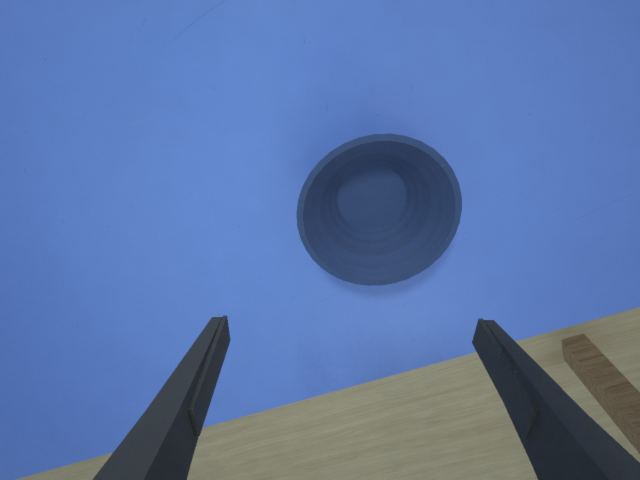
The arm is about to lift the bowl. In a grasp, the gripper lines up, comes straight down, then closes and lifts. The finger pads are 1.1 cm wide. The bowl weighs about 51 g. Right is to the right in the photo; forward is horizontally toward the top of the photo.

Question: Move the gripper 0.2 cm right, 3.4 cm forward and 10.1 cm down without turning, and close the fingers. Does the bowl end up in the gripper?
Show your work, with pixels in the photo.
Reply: Open fingertips: [269, 153] and [419, 155]
Their height above the table: 1.8 cm
Way in: a finger hits the bowl at [428, 155].
Answer: No

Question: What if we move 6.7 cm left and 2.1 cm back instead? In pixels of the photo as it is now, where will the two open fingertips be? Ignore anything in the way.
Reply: [50, 372] and [277, 374]

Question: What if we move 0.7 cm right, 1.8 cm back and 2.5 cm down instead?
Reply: [264, 319] and [459, 322]

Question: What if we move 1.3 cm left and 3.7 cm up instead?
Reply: [140, 433] and [481, 437]

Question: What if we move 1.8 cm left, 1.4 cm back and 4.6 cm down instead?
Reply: [217, 283] and [392, 284]
